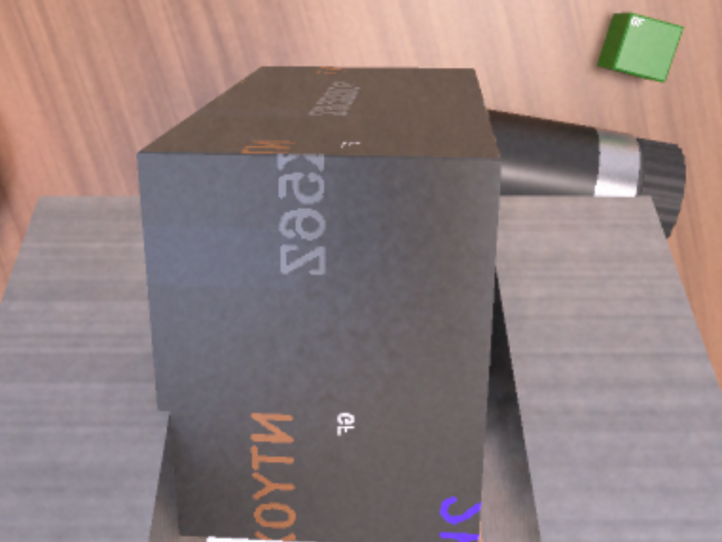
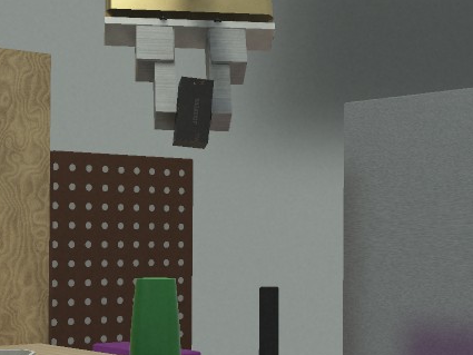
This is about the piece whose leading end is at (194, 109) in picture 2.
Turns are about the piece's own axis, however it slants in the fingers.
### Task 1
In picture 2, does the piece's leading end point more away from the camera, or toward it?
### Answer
toward
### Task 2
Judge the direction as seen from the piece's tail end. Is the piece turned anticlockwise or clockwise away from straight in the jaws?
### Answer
anticlockwise
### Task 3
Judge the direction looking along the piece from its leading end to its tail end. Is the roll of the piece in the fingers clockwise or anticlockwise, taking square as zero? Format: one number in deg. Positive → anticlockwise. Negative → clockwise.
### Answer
-5
